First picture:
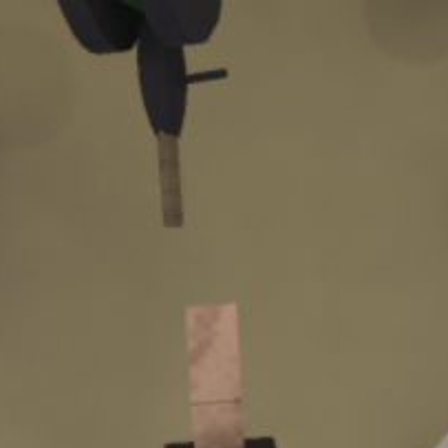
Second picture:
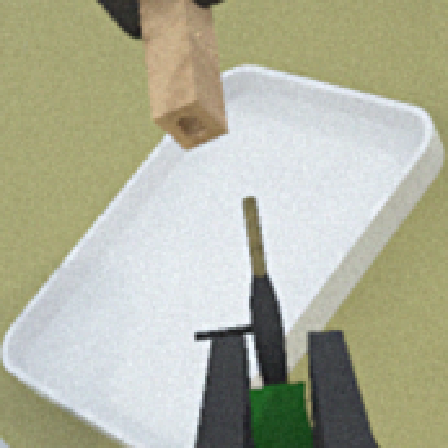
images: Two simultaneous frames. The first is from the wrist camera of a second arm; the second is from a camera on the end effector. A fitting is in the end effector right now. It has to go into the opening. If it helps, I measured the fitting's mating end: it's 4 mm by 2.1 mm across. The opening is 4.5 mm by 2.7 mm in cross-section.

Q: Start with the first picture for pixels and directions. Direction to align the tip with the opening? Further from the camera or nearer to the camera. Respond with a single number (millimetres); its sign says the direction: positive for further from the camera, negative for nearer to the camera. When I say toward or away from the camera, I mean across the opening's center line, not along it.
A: -5.6
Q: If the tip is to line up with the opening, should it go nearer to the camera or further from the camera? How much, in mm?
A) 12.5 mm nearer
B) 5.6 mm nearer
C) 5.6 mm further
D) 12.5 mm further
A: B
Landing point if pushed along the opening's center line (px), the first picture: (179, 308)
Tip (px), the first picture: (173, 226)
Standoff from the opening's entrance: 11.6 mm
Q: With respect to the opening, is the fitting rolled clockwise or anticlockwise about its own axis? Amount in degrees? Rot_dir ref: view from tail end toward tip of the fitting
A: Hard to tell from this view: somewhere between 34° clockwise and 5° clockwise. I'd look again from closer, or from another side.
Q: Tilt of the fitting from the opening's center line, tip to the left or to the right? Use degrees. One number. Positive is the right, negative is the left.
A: 0
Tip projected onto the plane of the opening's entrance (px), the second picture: (239, 134)
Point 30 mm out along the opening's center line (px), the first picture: (196, 79)
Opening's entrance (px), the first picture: (210, 305)
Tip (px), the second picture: (249, 203)
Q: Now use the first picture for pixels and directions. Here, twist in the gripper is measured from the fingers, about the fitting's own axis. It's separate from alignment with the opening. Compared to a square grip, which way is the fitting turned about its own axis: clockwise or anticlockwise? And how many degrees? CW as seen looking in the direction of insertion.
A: Unclear from this view: somewhere between 7° clockwise and 23° anticlockwise. I'd look again from closer, or from another side.
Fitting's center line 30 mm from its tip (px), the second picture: (277, 400)
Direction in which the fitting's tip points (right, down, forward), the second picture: [-0.14, -0.92, 0.37]
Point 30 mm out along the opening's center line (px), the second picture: (215, 316)
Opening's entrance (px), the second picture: (191, 126)
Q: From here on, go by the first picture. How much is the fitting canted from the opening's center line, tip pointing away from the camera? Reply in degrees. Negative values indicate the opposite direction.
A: 0
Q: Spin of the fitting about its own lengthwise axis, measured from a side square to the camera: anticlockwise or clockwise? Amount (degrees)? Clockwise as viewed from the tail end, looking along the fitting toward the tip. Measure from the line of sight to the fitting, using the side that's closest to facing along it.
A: Can't tell exactly from this view: probably between 59° clockwise and 21° clockwise. A closer look or another angle would help.
